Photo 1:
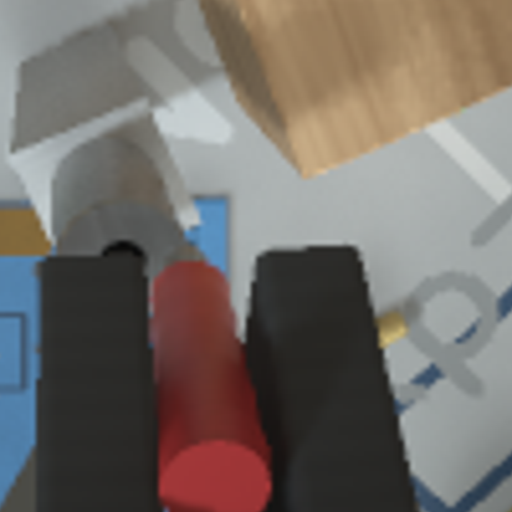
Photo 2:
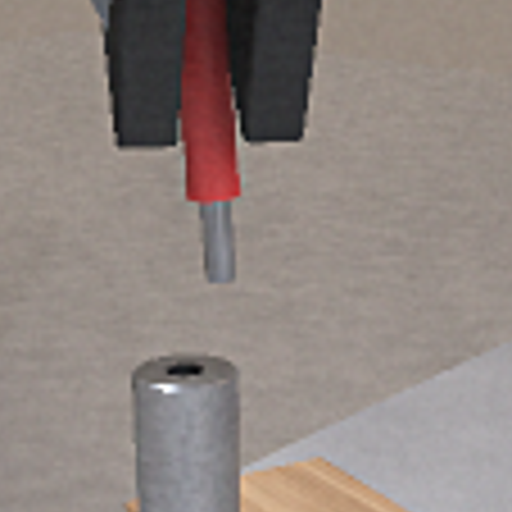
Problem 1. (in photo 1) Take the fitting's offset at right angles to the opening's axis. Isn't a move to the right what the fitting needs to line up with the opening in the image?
No
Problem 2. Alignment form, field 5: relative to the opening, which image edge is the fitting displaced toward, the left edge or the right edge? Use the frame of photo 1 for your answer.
Right edge
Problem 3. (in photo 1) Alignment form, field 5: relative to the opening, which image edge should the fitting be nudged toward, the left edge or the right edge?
Left edge
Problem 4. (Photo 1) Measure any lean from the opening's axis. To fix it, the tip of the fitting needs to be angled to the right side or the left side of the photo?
It needs to be angled to the left side.
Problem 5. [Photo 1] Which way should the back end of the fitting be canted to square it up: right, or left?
It should be canted right.
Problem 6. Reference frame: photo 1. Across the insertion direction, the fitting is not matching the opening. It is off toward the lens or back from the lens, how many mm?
Toward the lens, 1 mm.
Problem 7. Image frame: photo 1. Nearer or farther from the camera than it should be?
nearer
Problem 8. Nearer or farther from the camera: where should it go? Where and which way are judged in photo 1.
farther
